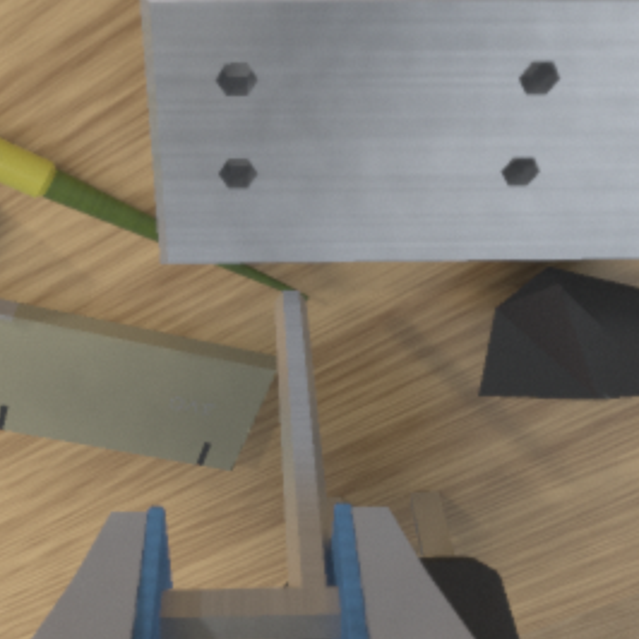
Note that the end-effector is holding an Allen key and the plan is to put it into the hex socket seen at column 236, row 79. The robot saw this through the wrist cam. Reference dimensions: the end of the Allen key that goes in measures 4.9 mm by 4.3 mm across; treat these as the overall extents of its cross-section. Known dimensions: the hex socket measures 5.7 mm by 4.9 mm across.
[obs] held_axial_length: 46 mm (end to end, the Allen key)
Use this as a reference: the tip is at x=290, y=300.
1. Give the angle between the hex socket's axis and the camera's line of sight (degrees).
27

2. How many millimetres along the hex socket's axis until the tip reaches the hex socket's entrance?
1.3 mm

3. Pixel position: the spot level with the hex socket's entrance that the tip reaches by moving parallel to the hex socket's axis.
x=289, y=294

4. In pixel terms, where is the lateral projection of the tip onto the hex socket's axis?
x=236, y=84

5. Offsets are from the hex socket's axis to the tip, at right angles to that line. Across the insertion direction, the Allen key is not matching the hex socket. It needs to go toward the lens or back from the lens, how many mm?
Toward the lens, 37.9 mm.

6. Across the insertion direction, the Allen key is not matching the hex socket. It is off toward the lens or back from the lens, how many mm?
Back from the lens, 37.9 mm.

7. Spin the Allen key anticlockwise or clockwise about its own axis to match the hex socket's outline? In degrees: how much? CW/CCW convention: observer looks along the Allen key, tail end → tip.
0 degrees

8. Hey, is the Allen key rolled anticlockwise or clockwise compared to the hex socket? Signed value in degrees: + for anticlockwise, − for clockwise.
0
